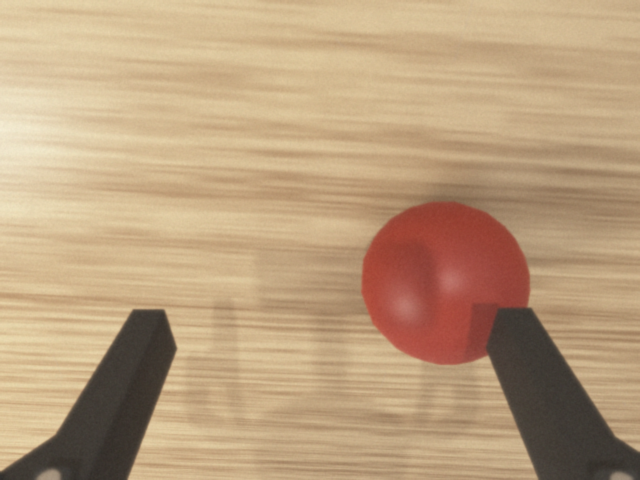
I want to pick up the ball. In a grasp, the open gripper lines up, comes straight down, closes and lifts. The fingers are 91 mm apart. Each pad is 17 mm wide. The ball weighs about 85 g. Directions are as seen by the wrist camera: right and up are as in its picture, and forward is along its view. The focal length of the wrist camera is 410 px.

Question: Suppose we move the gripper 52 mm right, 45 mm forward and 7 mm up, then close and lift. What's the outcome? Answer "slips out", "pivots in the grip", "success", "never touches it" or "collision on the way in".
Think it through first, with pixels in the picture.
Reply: Open fingertips: (343, 286) and (576, 285)
Their height above the table: 38 mm
Way in: clear.
The fingers overlap it by 27 mm from their tips.
Width at the pads: 63 mm
Once gripped, the pads press on it about 10° from head-on.
Weight: about 85 g
Center of mass: (440, 281), 2 mm horizontally from the middle of where it's gripped
The pads can hold that.
Answer: success
